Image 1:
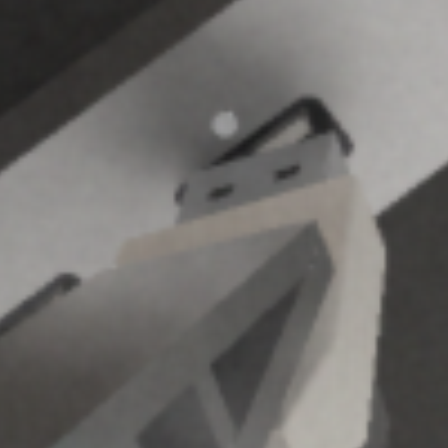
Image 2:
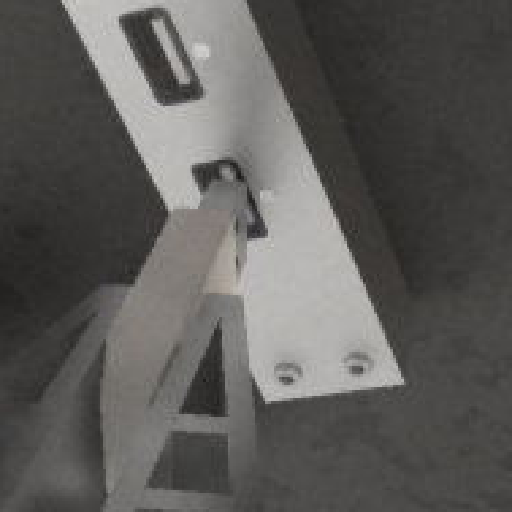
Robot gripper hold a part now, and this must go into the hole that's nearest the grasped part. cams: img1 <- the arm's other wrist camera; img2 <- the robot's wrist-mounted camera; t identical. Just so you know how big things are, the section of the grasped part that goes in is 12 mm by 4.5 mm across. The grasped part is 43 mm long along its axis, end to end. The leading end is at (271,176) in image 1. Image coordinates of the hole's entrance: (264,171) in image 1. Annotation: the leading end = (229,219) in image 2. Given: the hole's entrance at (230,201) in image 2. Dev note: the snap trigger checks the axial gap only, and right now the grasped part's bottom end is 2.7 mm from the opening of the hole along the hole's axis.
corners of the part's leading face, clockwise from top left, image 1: (189,172), (334,129), (353,179), (208,222)
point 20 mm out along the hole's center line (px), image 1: (279,270)
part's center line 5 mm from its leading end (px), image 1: (264,204)
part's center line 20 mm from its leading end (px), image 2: (189,311)
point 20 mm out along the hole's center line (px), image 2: (196,314)
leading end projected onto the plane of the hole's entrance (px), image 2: (233,205)
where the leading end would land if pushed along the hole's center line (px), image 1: (269,164)
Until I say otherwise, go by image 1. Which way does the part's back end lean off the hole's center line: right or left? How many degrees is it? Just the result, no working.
10° left
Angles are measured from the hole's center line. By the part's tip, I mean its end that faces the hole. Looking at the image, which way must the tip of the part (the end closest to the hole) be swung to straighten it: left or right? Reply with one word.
left
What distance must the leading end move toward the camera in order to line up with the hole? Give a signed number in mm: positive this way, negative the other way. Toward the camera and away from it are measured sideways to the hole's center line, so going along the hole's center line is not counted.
-1
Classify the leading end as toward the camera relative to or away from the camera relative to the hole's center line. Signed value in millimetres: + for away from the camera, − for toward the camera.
-1
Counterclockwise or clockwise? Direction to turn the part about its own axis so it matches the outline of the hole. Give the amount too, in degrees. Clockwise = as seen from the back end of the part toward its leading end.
17° counterclockwise
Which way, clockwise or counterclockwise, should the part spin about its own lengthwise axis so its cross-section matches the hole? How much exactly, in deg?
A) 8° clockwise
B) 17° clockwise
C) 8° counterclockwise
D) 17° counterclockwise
D
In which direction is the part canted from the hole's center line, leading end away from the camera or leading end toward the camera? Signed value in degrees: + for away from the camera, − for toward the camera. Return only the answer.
-4
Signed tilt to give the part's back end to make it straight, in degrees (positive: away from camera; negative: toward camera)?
-4°
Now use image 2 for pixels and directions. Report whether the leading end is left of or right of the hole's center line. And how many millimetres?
1 mm right
